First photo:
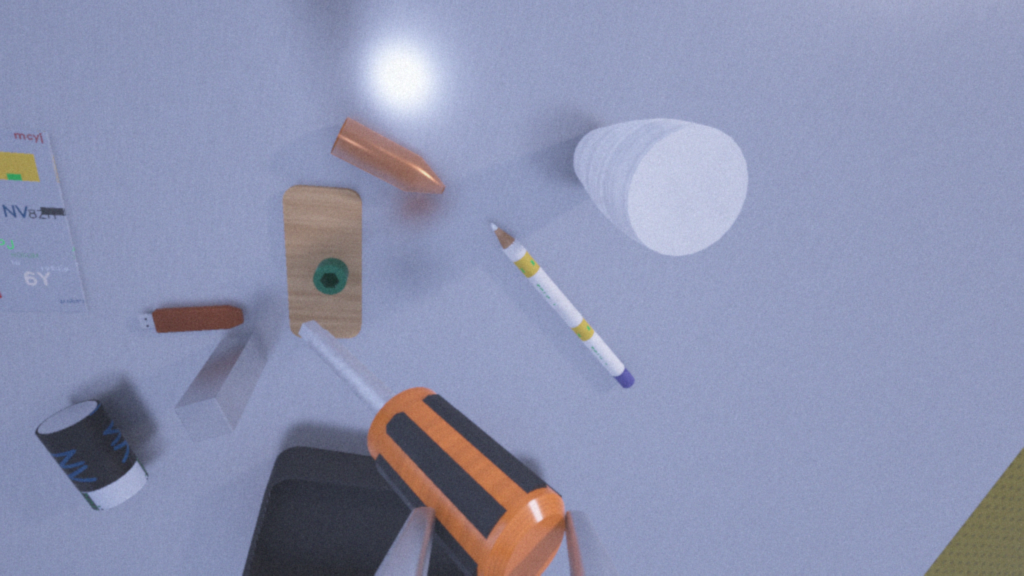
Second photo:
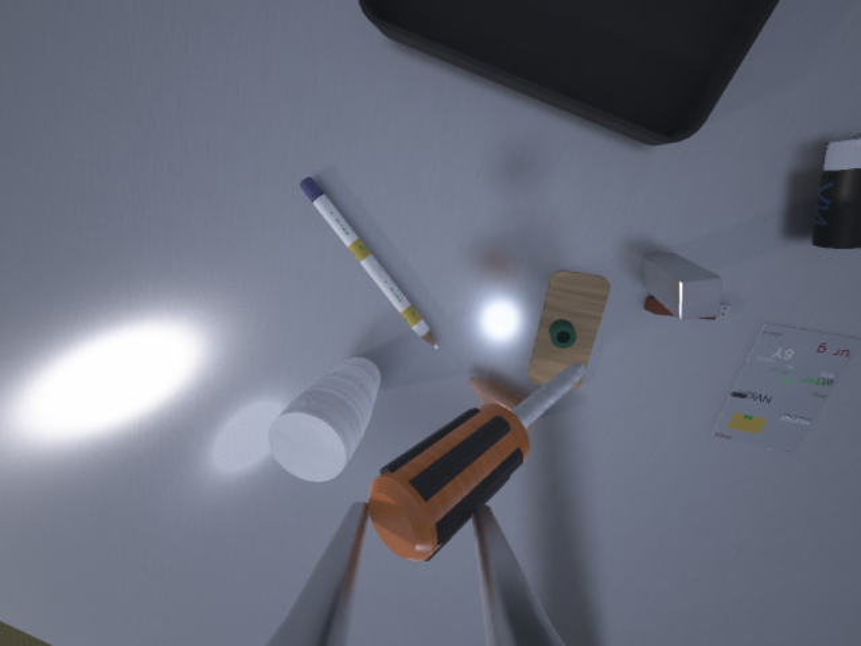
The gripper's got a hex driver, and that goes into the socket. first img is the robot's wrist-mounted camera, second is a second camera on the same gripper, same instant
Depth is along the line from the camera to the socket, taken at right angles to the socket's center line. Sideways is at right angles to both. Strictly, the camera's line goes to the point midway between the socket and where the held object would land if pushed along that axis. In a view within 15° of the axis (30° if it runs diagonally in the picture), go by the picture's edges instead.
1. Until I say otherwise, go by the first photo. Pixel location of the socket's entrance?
(329, 280)

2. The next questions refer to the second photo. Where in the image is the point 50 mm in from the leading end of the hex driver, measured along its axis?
(531, 408)

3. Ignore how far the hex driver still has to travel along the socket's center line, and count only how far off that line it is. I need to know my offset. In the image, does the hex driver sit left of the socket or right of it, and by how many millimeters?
Right of it, 2.9 mm

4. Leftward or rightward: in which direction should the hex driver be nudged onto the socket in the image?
Leftward

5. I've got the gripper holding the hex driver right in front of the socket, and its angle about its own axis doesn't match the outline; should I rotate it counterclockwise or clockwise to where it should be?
Rotate it 5.0° clockwise.

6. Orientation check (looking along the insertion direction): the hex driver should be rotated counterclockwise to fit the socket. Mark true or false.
False

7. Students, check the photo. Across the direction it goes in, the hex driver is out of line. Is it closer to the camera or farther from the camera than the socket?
Closer

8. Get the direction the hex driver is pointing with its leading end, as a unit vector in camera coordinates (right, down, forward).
[0.67, -0.24, 0.71]

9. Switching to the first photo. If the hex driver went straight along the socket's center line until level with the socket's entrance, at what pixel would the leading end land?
(325, 285)

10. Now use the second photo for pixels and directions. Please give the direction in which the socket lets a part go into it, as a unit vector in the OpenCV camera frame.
[0.20, -0.36, 0.91]

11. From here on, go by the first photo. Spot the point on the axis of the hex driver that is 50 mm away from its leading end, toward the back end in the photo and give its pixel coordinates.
(367, 387)

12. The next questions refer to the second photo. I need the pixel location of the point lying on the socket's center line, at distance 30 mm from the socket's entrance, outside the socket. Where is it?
(569, 358)

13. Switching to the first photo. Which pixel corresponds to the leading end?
(309, 329)

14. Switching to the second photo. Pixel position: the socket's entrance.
(563, 337)

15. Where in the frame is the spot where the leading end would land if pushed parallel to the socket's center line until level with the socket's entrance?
(567, 334)

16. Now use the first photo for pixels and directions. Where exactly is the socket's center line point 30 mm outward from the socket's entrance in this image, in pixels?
(320, 306)

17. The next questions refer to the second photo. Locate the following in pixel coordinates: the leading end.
(578, 369)

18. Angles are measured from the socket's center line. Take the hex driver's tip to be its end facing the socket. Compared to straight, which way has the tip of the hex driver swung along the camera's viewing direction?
Away from the camera

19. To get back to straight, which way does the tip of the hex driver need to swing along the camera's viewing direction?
Toward the camera

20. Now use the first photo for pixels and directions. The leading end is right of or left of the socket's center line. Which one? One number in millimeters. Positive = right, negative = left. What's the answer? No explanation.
-1.1
